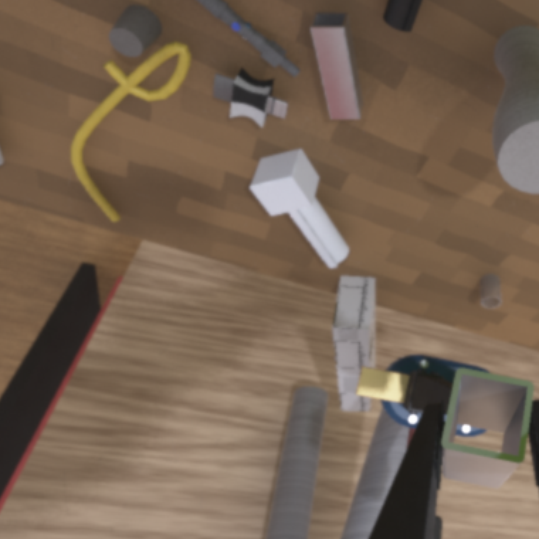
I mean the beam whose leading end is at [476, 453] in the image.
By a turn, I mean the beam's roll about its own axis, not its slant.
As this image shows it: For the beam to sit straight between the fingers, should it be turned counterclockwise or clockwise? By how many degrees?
Counterclockwise, 12 degrees
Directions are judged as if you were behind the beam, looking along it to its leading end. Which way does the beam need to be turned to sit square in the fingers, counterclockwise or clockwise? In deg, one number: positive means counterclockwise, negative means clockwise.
12
